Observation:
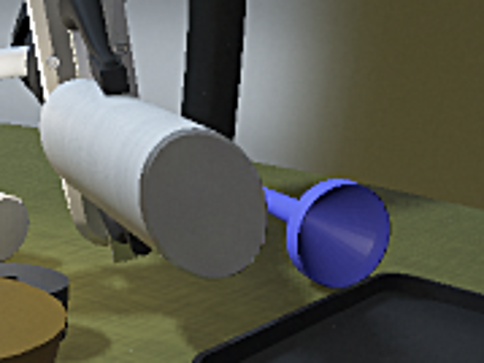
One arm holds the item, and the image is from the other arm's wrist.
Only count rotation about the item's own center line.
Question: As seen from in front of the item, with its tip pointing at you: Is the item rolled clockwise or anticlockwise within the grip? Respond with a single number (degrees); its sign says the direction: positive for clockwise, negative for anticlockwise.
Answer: -21.9

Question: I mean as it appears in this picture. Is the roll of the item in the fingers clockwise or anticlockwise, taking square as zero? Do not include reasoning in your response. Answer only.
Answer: anticlockwise

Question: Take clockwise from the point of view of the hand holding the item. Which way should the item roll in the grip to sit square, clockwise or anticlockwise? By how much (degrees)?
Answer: anticlockwise, 21.9°

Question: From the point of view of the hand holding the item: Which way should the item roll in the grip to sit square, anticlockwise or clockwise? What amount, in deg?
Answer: anticlockwise, 21.9°
